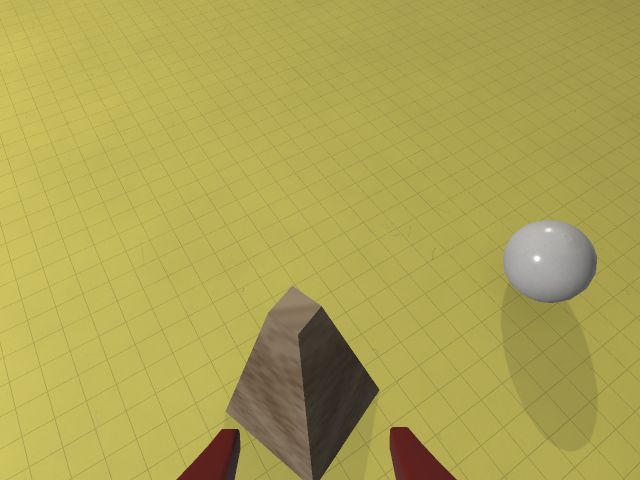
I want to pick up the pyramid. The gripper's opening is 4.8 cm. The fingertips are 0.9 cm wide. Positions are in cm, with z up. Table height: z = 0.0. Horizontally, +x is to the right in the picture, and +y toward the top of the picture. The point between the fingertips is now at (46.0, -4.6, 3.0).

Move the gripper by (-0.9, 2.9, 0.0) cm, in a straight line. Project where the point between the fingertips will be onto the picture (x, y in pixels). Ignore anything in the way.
(289, 349)

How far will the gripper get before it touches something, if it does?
About 2.2 cm
